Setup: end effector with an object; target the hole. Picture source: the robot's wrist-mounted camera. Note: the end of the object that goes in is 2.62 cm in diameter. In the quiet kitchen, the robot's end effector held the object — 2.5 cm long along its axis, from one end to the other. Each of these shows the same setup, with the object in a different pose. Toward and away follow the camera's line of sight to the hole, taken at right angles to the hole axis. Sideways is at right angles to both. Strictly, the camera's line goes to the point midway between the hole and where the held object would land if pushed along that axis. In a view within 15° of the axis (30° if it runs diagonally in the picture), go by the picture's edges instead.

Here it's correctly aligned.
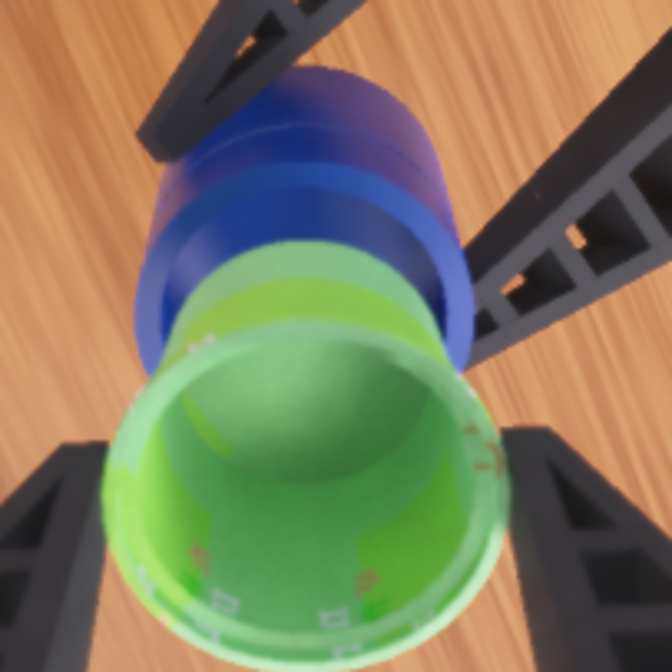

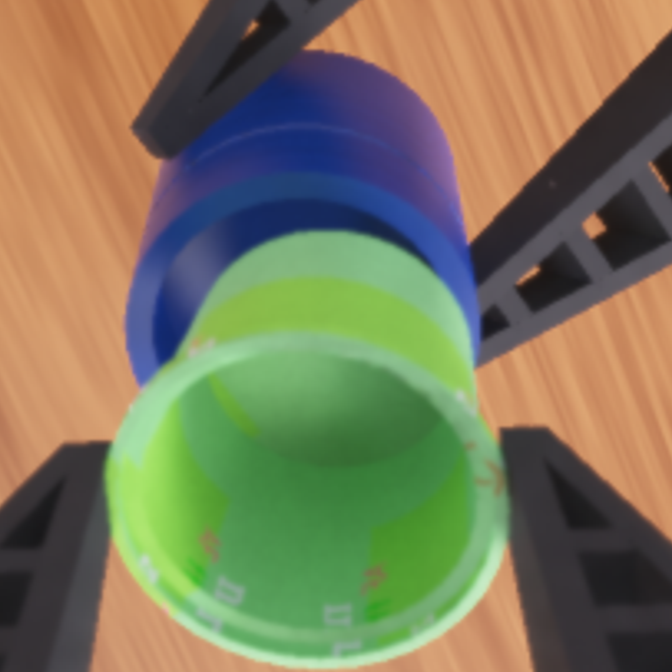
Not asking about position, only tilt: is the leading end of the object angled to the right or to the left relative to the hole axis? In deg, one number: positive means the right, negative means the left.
5
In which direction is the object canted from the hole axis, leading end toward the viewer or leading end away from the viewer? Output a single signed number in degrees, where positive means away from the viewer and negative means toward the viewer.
-1
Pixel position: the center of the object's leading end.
[332, 355]
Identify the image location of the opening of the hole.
[302, 335]

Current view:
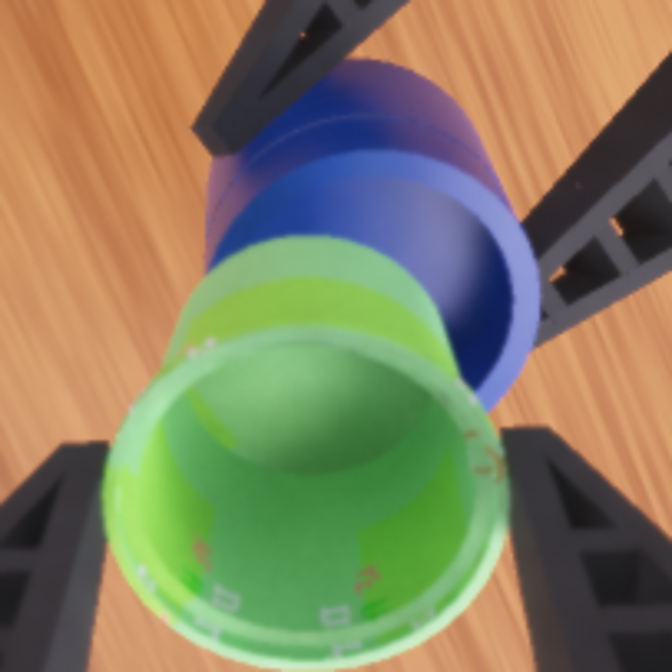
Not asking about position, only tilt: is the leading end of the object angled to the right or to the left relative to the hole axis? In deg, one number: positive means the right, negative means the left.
3
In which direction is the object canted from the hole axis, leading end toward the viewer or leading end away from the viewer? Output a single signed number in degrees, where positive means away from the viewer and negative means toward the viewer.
-2
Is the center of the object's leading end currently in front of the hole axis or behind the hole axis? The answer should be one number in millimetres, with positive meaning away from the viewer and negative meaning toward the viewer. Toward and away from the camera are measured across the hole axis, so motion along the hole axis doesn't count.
-1
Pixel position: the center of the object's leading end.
[309, 361]
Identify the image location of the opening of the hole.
[371, 311]

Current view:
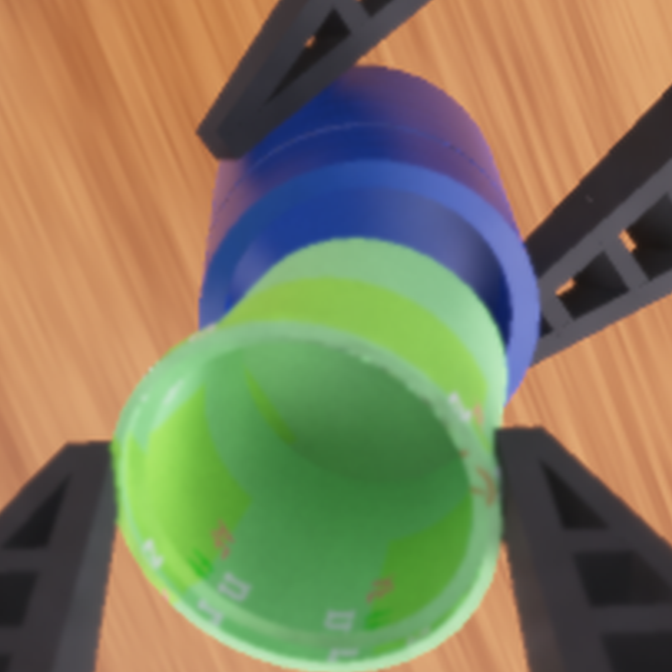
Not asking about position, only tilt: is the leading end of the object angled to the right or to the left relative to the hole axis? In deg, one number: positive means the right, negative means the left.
15
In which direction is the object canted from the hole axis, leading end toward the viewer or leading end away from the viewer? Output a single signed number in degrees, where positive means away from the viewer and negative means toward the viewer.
0
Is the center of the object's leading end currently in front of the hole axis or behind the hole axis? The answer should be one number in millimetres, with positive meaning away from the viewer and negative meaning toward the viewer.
0
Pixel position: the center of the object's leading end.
[368, 366]
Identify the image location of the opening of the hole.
[368, 322]

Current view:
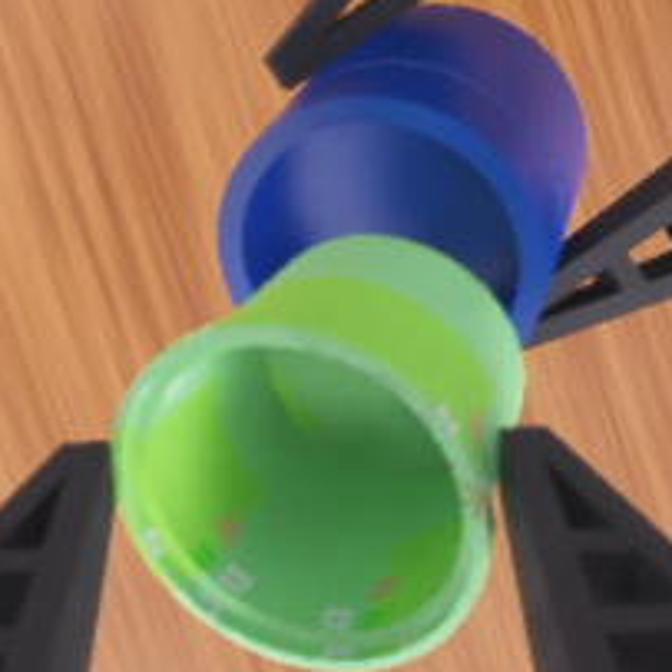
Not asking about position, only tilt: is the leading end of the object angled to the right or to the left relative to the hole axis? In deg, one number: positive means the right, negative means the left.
4
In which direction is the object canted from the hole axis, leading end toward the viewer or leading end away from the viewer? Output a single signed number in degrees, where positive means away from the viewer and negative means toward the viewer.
-4
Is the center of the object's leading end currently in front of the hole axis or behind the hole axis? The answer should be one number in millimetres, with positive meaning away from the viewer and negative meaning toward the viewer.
2
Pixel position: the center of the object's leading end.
[388, 362]
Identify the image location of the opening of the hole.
[377, 258]

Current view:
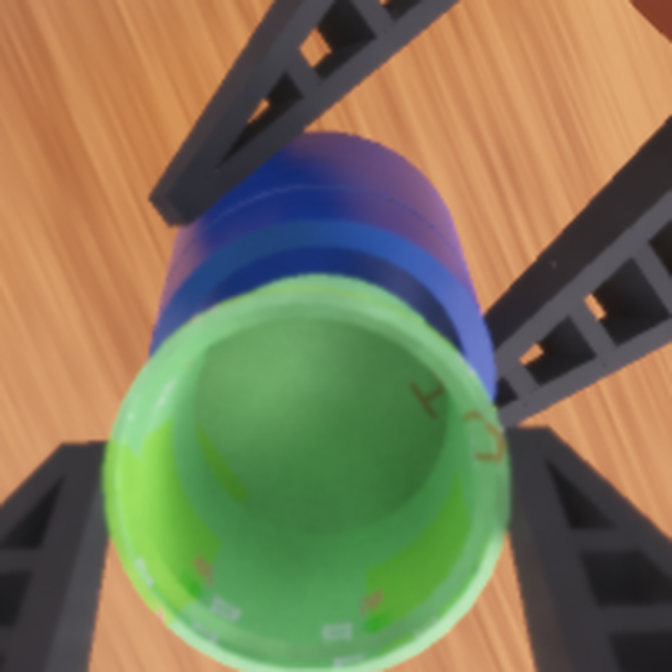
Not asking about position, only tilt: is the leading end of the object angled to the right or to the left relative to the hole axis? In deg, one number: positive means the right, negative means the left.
3
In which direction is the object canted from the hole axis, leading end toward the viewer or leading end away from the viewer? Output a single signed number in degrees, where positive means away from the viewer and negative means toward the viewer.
9
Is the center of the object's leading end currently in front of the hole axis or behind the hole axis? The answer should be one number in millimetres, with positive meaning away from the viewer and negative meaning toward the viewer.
0
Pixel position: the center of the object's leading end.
[321, 409]
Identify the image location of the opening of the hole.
[320, 385]
